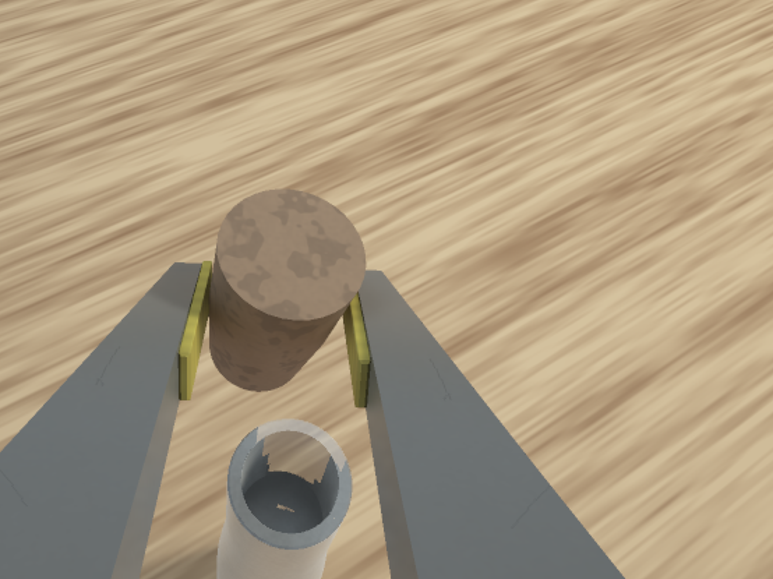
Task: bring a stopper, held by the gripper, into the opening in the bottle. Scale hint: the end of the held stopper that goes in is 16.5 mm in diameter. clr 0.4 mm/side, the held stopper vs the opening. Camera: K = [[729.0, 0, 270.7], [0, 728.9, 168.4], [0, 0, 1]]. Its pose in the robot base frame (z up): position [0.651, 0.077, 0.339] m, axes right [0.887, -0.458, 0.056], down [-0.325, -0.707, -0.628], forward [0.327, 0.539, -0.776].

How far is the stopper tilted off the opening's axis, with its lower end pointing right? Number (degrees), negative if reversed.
-6.8

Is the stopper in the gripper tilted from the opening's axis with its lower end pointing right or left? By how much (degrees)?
Left, 6.8°

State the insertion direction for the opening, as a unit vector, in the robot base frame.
[0.00, 0.00, -1.00]

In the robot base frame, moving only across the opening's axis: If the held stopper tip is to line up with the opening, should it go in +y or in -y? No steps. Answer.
-y

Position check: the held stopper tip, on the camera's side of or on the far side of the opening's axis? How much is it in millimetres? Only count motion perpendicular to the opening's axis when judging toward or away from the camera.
Far side, 6.5 mm

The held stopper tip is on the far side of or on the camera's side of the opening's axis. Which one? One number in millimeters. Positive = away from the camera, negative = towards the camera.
6.5

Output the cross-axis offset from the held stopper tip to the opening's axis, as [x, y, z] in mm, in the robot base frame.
[3.0, -10.4, 0.0]

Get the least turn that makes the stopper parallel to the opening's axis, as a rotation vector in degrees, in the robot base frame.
[-4, -6, 0]

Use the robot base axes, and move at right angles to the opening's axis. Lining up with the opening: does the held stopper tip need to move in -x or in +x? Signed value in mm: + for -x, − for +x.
-3.0
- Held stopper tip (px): [256, 345]
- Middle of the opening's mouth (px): [290, 479]
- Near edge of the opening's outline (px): [282, 532]
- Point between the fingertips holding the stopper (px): [277, 282]
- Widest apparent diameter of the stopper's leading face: 96 px
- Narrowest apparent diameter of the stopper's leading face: 88 px
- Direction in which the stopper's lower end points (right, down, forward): [-0.17, 0.61, 0.78]
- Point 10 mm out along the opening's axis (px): [294, 461]
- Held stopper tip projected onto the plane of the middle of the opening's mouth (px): [248, 434]
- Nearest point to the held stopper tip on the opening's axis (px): [310, 399]
